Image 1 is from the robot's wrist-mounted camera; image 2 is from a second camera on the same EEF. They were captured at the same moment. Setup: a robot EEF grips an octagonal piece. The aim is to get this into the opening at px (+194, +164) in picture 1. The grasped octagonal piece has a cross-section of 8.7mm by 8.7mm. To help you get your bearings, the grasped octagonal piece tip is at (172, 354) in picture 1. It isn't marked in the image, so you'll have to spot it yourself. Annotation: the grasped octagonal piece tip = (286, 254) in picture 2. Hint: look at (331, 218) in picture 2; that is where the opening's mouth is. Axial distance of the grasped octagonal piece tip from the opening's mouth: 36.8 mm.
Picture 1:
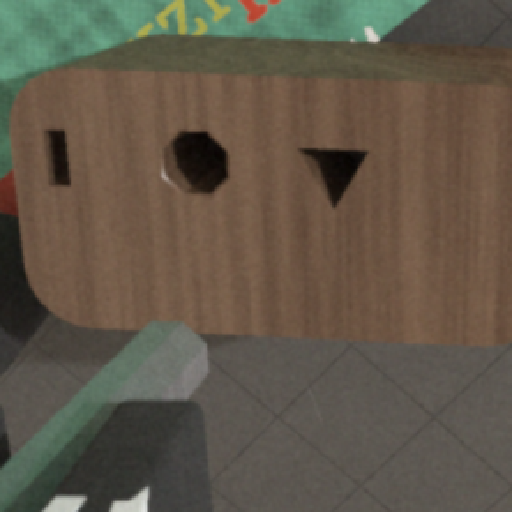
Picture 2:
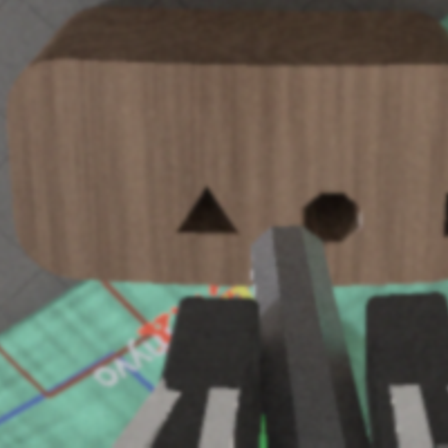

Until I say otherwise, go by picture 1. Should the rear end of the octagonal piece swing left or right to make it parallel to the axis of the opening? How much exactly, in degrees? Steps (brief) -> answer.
Tip at (172, 354)
30 mm back along its center line: (43, 497)
If it were straight, that would be at (57, 498)
The difference has a component of 14.3 px left
At about 11.19 px/mm, that's 14.3 / 11.19 = 1.3 mm
Its rear end leans asin(1.3 / 30) = 2° that way, so its tip points right
Answer: Right, 2 deg
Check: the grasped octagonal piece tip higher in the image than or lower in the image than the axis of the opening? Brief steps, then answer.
Tip at (172, 354), opening at (194, 164)
Gap along the axis ≈ 36.8 mm
Pushed straight in, it lands at (255, 250)
Its miss has a component of 85.7 px down in the image
Scale that way ≈ 6.53 px/mm
Offset = 85.7 / 6.53 = 13.1 mm
Answer: Lower
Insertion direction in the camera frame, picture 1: [0.04, -0.31, 0.95]
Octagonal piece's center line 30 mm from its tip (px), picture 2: (308, 395)
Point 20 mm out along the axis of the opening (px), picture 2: (341, 276)
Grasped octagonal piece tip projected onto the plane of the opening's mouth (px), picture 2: (281, 147)
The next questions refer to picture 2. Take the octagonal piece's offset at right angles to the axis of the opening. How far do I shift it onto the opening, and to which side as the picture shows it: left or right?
6.9 mm to the right
